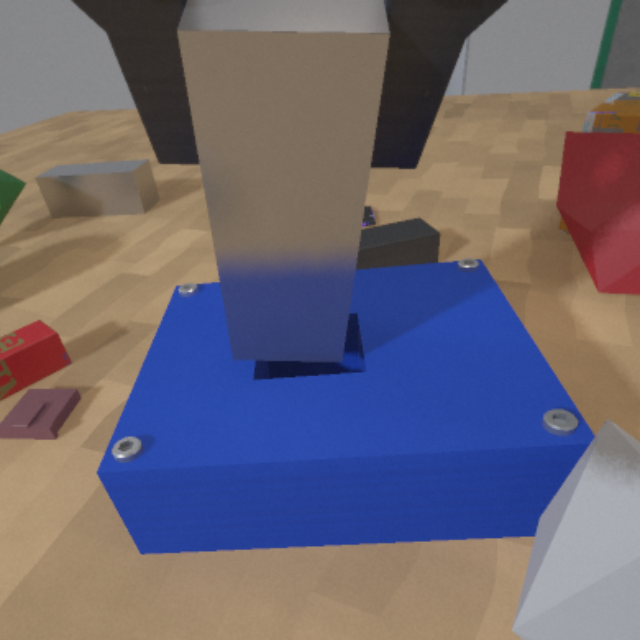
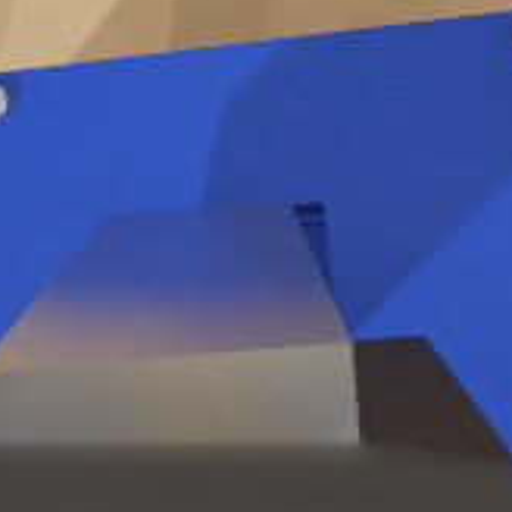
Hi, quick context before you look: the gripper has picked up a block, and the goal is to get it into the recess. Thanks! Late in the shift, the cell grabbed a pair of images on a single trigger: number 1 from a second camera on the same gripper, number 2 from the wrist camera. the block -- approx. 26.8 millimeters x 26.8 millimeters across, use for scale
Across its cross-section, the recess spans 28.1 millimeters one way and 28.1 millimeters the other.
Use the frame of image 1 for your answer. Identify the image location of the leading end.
(289, 319)
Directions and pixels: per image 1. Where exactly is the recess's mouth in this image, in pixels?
(308, 343)
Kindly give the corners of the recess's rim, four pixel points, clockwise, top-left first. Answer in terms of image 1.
(260, 320), (357, 312), (366, 371), (253, 380)
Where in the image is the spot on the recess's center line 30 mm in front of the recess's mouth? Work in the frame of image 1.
(297, 235)
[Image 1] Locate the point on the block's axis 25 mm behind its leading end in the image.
(288, 242)
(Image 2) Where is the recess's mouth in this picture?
(241, 304)
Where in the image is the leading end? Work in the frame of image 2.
(203, 301)
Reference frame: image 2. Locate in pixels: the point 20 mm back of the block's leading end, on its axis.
(199, 342)
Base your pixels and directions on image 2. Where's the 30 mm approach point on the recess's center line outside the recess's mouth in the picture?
(211, 292)
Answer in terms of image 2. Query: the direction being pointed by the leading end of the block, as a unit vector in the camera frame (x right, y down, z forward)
[-0.01, 0.04, 1.00]
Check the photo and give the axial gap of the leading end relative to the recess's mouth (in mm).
7.7
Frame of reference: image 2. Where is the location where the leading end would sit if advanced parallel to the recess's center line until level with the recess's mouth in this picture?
(212, 303)
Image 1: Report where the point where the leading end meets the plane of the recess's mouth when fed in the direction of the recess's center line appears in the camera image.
(292, 344)
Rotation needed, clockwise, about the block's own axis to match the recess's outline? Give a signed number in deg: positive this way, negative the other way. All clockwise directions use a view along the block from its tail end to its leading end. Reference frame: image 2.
-1
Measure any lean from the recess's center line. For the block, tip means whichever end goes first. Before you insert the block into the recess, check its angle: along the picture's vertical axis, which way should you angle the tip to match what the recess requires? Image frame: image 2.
Down
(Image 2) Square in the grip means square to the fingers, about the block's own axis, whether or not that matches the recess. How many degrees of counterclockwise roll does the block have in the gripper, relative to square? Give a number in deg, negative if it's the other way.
0
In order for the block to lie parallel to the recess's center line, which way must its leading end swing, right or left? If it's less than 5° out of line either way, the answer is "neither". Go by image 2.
Right
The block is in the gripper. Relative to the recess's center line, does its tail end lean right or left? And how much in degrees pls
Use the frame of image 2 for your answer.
8° right
